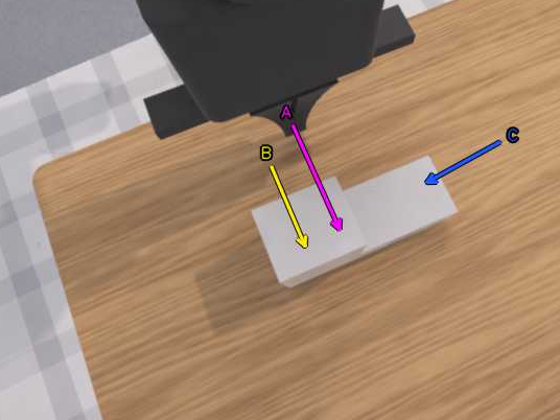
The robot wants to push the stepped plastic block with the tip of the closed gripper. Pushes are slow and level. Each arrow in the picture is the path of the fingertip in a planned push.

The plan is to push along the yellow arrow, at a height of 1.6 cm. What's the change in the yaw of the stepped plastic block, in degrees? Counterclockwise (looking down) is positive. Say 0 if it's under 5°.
22

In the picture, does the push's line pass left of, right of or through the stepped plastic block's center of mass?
Left of it

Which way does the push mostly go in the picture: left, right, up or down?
down

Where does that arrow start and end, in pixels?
From (271, 167) to (305, 245)
